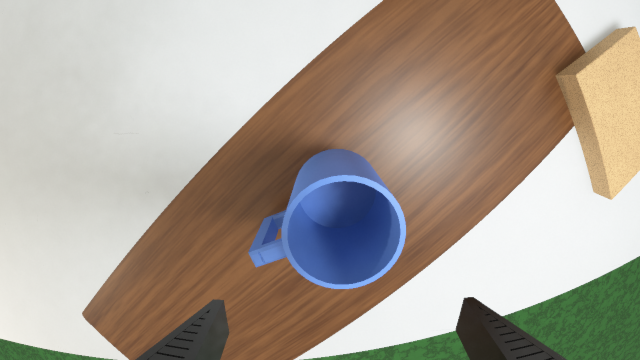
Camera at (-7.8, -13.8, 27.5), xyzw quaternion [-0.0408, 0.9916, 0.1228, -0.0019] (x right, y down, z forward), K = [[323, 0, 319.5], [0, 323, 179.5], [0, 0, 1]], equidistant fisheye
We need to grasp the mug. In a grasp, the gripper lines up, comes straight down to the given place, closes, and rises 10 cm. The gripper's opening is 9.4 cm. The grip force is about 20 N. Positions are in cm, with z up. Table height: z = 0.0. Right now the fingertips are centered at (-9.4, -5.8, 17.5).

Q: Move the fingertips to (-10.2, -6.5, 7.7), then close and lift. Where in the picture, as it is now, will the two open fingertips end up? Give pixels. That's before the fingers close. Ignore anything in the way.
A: (277, 216) and (418, 217)

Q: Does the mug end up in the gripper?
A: Yes.
